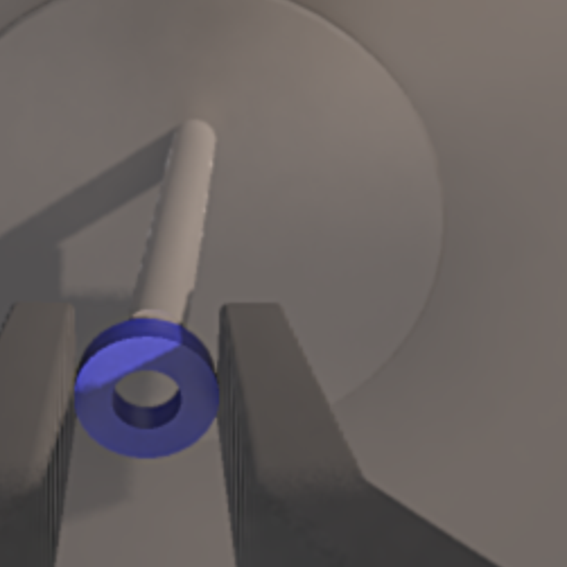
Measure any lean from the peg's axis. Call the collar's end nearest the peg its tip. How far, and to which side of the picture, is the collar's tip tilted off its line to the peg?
6° to the left
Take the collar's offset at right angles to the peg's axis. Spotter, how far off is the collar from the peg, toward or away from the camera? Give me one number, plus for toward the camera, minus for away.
-4.6 mm
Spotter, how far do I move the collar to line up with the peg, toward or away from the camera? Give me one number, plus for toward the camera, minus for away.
+4.6 mm
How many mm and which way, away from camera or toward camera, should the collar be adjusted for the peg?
4.6 mm toward the camera.
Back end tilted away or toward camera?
toward
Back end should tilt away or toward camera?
away
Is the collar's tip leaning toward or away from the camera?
It's leaning away from the camera.
